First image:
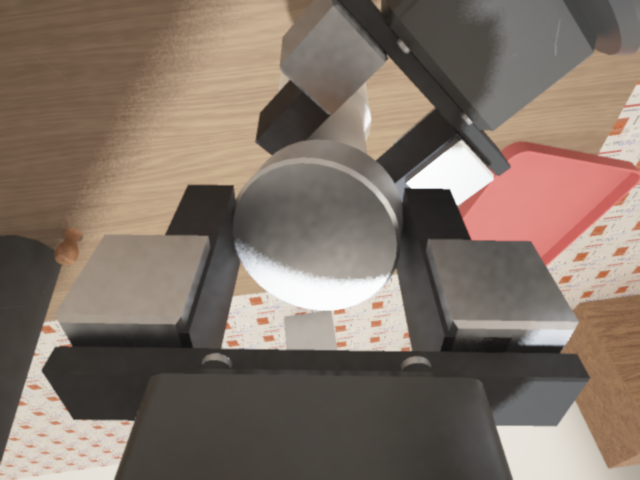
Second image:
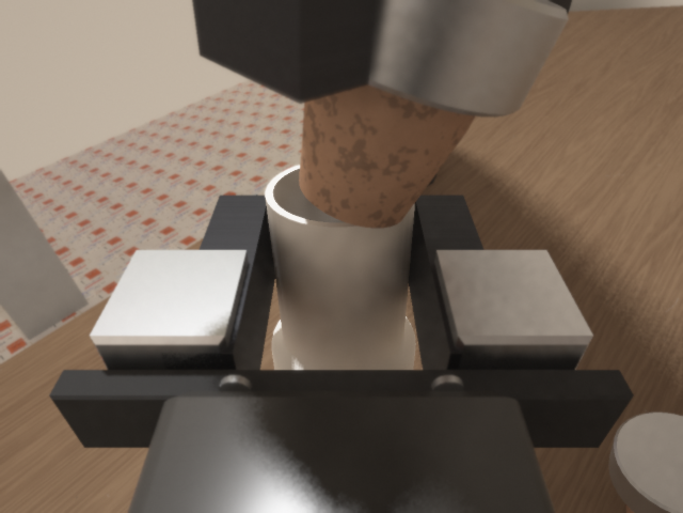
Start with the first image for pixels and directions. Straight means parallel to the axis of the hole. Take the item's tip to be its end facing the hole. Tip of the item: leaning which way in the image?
Right
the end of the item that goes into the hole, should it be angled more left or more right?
left
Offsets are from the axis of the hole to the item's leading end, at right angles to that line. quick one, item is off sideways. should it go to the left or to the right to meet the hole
to the left
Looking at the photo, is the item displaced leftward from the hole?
No
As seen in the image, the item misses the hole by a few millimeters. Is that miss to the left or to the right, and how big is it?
To the right, 6.5 mm
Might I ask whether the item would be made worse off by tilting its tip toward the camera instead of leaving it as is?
No
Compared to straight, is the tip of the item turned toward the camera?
No
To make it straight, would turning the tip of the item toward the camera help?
Yes
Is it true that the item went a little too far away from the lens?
No
